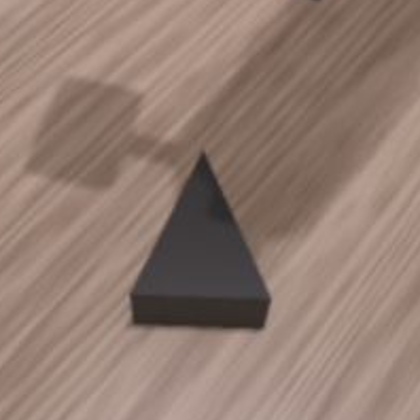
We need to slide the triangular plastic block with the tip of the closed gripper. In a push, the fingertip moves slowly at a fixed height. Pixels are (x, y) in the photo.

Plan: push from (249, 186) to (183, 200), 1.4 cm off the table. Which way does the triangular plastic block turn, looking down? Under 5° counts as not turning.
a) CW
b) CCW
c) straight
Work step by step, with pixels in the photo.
In the photo, it goes mostly left.
The center of mass is at (200, 260).
The push's line passes above the center of mass.
Pushing left, above the center of mass, turns it counterclockwise.
Answer: b
